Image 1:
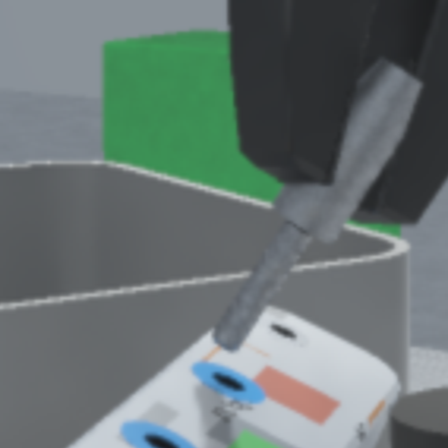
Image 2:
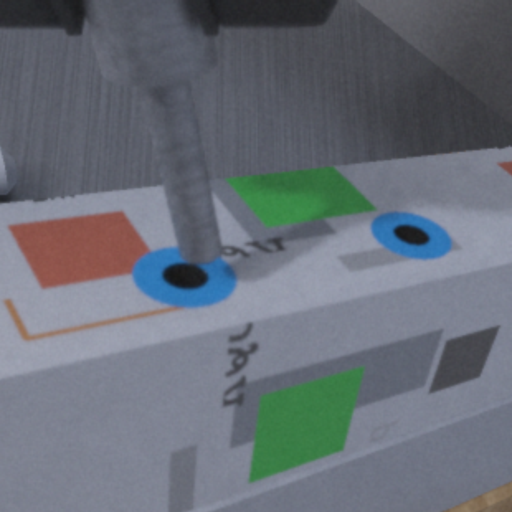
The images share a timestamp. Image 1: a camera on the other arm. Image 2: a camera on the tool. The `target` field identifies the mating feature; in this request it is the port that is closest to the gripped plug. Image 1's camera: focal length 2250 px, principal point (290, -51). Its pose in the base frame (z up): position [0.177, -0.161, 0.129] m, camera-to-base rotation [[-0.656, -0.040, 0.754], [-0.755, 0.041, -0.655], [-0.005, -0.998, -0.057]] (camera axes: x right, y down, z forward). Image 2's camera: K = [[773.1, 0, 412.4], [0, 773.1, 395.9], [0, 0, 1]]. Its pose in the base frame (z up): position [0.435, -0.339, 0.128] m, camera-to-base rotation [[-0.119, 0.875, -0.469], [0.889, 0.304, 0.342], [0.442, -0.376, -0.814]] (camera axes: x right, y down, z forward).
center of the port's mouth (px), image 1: (228, 382)
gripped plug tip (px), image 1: (222, 346)
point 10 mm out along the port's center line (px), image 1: (260, 311)
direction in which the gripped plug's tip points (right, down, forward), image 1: [-0.55, 0.84, -0.01]
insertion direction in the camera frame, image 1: [-0.39, 0.91, 0.15]
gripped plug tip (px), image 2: (202, 257)
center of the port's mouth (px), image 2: (185, 276)
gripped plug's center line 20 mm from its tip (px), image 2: (154, 37)
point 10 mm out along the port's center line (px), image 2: (189, 187)
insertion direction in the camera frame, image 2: [-0.23, 0.71, 0.67]
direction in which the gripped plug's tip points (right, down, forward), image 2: [0.00, 0.73, 0.69]
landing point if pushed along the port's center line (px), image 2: (200, 290)
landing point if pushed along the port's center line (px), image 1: (209, 374)
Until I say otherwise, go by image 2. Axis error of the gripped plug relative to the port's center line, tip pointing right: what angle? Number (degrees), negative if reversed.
+13
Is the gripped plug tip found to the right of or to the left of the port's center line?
right
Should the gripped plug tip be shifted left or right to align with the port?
left
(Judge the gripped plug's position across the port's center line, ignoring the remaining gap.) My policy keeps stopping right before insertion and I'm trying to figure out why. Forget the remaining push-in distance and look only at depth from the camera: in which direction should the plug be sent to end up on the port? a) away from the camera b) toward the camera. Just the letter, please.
a
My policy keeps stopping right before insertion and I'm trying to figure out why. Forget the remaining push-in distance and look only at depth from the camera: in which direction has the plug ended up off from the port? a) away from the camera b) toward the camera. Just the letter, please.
b
